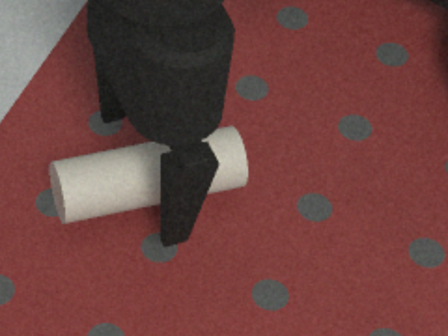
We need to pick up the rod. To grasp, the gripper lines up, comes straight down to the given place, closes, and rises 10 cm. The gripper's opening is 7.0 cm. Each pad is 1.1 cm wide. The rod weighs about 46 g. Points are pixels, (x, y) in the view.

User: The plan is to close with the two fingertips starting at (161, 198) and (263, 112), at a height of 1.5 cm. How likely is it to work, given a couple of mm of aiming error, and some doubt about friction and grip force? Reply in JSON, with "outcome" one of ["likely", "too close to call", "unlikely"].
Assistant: {"outcome": "unlikely"}
